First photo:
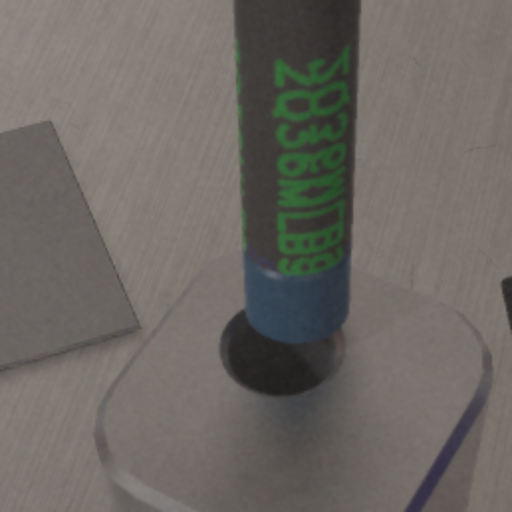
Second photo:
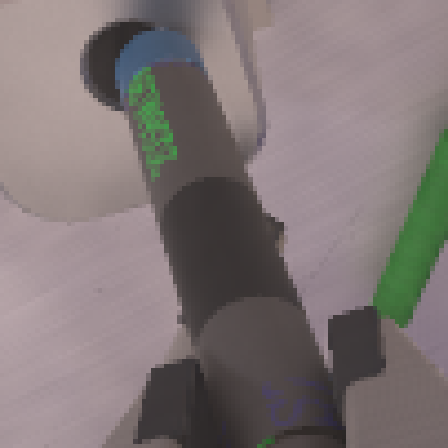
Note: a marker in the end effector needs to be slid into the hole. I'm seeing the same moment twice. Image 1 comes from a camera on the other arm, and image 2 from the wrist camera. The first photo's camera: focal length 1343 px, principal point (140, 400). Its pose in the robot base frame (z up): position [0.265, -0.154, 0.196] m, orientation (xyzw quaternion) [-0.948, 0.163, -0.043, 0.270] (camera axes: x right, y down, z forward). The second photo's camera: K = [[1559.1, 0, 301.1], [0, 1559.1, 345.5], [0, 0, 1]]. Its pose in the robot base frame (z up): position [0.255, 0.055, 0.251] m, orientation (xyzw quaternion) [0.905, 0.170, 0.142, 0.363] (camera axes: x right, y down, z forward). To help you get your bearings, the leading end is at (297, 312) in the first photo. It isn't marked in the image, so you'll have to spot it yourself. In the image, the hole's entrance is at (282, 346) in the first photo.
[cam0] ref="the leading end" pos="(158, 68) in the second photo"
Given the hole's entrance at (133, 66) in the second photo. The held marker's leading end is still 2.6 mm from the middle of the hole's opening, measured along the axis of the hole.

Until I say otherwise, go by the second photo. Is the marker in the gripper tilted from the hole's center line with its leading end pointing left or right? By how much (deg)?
6 deg left
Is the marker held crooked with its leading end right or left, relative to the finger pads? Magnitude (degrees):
7 deg left
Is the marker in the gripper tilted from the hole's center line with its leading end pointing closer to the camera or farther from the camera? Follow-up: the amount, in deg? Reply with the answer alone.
6 deg farther
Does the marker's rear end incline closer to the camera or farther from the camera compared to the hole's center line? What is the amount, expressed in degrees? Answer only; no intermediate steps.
6 deg closer
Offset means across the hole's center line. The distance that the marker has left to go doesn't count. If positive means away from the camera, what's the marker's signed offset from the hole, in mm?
-1.0 mm
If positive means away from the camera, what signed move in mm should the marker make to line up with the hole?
+1.0 mm
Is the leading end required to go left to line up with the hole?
Yes
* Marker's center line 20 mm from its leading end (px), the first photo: (297, 186)
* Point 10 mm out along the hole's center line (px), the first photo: (281, 296)
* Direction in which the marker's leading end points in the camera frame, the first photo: [0.08, 0.68, 0.72]
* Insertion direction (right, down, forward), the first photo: [0.09, 0.57, 0.81]
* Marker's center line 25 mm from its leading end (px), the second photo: (183, 141)
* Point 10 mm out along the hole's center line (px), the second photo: (134, 100)
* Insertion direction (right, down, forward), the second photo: [-0.11, -0.63, 0.77]
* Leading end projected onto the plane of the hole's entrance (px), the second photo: (157, 59)
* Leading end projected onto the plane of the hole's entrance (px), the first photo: (297, 325)
